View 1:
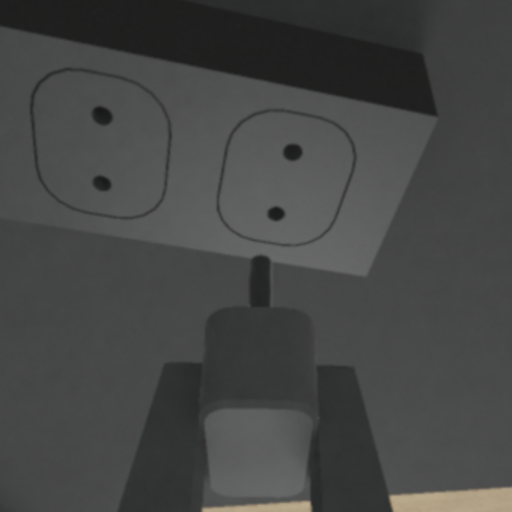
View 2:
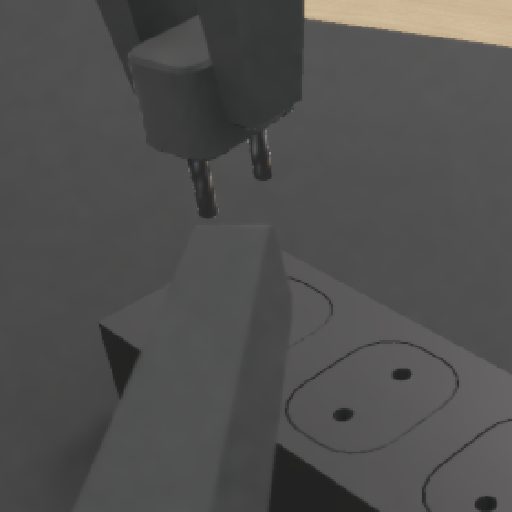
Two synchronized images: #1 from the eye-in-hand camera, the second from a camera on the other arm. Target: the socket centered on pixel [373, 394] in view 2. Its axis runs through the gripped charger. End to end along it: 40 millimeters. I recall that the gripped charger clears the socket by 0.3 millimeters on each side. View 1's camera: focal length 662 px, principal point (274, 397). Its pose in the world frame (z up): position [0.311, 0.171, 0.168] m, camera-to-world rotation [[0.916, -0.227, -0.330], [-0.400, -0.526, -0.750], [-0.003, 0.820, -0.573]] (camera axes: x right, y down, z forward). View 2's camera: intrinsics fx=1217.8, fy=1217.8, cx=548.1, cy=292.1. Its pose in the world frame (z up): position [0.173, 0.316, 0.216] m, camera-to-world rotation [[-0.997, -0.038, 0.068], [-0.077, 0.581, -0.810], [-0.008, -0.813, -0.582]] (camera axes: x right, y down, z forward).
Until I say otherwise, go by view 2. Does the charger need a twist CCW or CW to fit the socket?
It needs a 10.3° twist CW.
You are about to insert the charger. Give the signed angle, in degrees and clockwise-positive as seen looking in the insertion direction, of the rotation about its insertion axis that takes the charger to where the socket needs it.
+10.3°
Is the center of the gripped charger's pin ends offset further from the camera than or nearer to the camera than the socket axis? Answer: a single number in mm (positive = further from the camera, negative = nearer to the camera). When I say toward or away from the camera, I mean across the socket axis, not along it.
31.0
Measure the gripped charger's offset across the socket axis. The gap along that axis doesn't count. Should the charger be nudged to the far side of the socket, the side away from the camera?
No
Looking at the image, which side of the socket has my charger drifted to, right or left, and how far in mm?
Left, 24.2 mm
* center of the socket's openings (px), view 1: (102, 151)
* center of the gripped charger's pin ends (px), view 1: (260, 293)
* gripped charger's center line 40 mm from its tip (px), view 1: (258, 456)
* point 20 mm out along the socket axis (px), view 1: (88, 205)
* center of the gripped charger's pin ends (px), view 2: (237, 195)
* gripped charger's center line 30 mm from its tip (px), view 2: (215, 78)
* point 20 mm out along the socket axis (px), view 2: (365, 326)
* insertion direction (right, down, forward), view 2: [0.01, 0.81, 0.58]
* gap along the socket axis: 40.5 mm
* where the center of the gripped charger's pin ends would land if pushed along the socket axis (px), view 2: (262, 332)
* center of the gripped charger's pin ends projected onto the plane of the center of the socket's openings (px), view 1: (262, 175)
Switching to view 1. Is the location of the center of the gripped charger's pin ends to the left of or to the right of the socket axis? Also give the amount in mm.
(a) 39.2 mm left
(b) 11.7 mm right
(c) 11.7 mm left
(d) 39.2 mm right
d
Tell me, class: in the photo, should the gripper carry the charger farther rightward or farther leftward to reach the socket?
It should carry it farther leftward.
